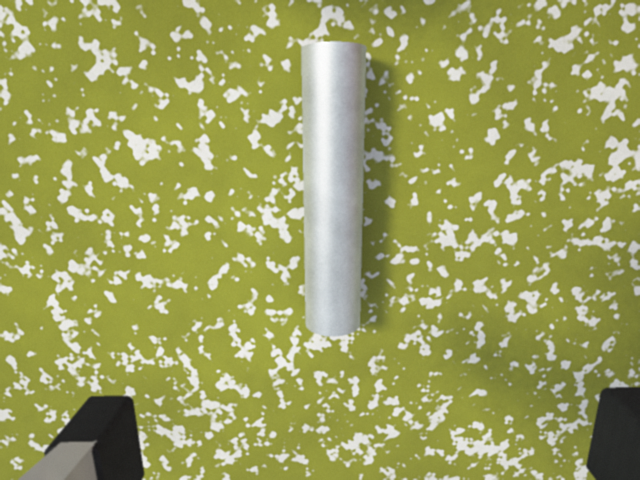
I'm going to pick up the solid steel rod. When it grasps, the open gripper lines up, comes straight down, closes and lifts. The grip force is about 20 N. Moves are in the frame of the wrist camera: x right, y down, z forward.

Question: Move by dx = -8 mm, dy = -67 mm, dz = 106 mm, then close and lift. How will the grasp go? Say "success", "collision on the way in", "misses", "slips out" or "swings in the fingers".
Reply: success

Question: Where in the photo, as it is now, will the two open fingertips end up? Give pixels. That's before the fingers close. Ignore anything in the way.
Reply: (222, 183) and (424, 180)

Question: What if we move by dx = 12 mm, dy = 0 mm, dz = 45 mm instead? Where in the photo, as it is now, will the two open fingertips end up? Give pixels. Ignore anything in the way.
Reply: (238, 369) and (535, 364)

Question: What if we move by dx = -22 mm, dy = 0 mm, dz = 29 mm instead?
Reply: (108, 386) and (445, 380)
